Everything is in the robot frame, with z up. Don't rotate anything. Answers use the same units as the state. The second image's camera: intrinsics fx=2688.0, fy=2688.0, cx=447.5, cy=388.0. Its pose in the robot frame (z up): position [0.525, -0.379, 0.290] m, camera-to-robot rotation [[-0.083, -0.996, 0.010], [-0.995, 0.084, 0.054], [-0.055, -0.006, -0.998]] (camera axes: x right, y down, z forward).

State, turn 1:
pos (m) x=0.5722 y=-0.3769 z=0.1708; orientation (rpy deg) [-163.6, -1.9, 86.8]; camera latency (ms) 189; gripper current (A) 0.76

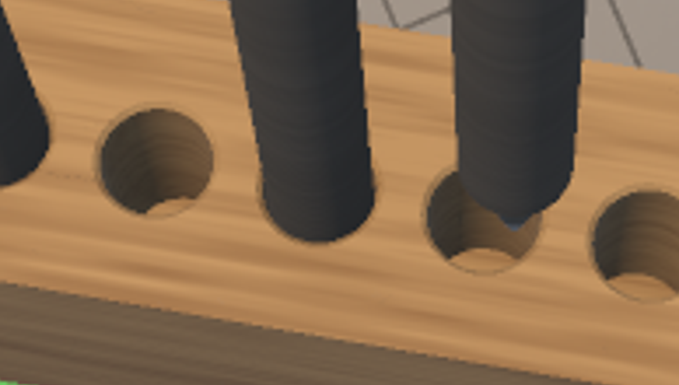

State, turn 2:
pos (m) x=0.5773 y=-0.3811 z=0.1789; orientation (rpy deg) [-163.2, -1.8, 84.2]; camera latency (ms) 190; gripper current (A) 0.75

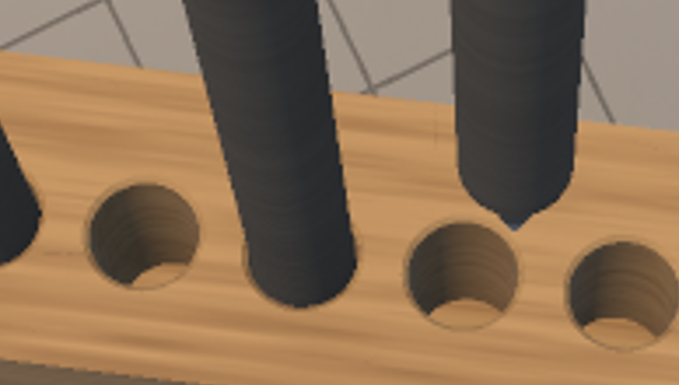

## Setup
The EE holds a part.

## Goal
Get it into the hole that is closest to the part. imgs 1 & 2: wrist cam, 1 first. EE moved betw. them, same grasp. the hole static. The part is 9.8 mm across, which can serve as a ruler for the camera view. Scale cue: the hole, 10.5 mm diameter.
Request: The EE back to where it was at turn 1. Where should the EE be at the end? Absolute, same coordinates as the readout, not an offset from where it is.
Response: x=0.5722 y=-0.3769 z=0.1708

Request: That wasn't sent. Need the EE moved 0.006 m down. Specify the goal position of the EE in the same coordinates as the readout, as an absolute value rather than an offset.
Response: x=0.5773 y=-0.3811 z=0.1729
